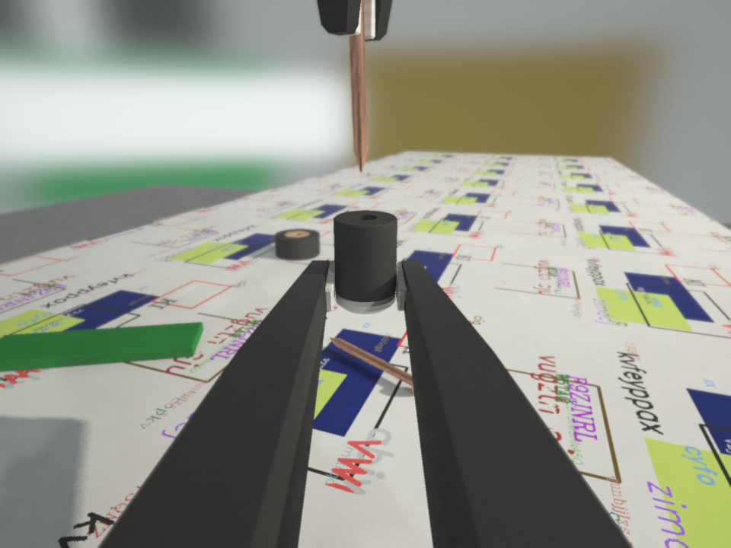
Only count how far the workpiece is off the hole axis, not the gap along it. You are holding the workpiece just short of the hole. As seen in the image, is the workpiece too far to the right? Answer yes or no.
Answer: No
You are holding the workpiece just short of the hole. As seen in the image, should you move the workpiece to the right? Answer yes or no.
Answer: Yes
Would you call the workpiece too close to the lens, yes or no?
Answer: No
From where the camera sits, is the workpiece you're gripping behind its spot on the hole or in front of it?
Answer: Behind
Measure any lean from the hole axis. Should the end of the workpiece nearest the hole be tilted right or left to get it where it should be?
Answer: left
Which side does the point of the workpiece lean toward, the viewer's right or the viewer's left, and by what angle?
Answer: The viewer's right, 2°
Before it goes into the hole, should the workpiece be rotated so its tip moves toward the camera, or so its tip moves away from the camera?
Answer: It should be rotated so its tip moves toward the camera.
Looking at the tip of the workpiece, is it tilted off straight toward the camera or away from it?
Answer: Away
